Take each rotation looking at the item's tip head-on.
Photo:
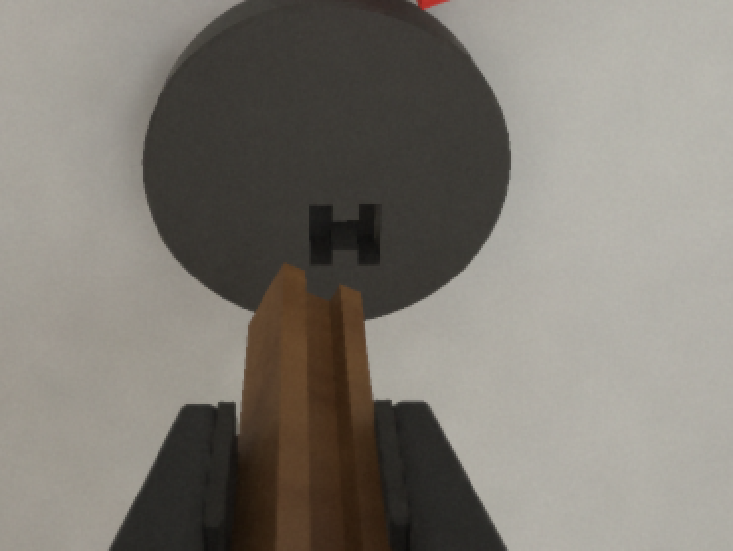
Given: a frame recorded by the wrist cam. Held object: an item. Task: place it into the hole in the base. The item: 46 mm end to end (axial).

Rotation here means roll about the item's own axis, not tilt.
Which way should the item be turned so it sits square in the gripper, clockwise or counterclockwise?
clockwise
